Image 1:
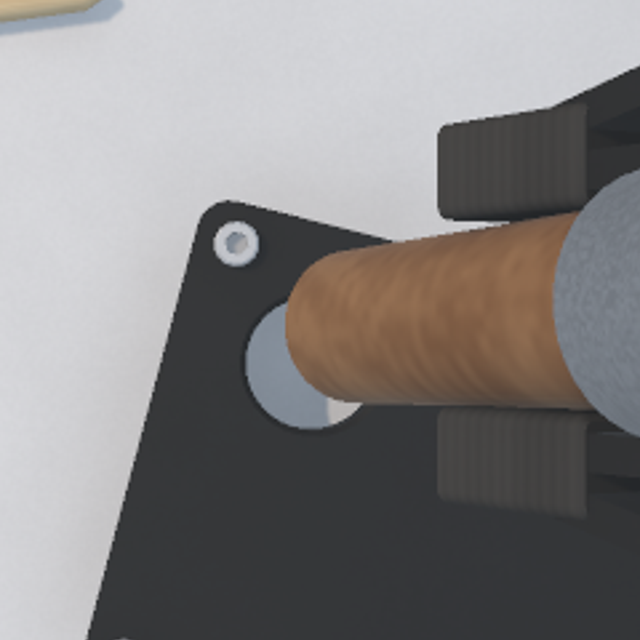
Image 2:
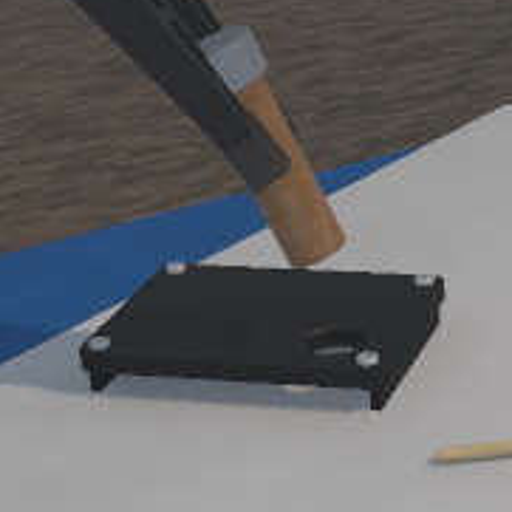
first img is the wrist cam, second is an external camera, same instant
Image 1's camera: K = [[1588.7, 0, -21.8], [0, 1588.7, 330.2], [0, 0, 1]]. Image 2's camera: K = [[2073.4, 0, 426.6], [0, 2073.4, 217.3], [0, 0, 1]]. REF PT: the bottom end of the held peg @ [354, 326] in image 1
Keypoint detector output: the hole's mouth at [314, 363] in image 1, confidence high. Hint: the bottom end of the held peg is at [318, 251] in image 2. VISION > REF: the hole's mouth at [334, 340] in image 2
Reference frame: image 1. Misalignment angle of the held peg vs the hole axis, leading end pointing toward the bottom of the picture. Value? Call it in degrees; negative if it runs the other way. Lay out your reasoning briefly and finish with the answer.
Leading end at [354, 326]
30 mm back along its center line: [509, 315]
If it were straight, that would be at [393, 320]
The difference has a component of 5.0 px toward the top of the picture
At about 10.71 px/mm, that's 5.0 / 10.71 = 0.5 mm
Its rear end leans asin(0.5 / 30) = 1° that way, so its leading end points toward the bottom of the picture
So: 1
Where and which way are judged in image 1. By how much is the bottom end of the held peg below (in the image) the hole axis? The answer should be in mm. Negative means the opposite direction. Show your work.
Leading end at [354, 326], hole at [314, 363]
Gap along the axis ≈ 28.4 mm
Pushed straight in, it lands at [328, 330]
Its miss has a component of 32.7 px toward the top of the picture
Scale that way ≈ 7.71 px/mm
Offset = 32.7 / 7.71 = 4.2 mm
So: -4.2
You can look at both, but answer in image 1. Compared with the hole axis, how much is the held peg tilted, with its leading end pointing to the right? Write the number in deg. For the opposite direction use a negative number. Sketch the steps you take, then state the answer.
Leading end at [354, 326]
30 mm back along its center line: [509, 315]
If it were straight, that would be at [393, 320]
The difference has a component of 120.0 px to the right
At about 11.0 px/mm, that's 120.0 / 11.0 = 10.9 mm
Its rear end leans asin(10.9 / 30) = 21° that way, so its leading end points to the left
So: -21
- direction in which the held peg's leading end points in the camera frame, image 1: [-0.25, 0.03, 0.97]
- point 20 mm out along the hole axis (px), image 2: [328, 273]
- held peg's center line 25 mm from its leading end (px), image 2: [277, 173]
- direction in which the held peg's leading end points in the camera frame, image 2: [0.42, 0.84, 0.33]
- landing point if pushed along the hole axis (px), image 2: [326, 346]
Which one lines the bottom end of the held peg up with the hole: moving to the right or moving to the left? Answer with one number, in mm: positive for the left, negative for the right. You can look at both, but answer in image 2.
-2.3
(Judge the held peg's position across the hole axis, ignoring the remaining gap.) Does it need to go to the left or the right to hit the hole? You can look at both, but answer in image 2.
right
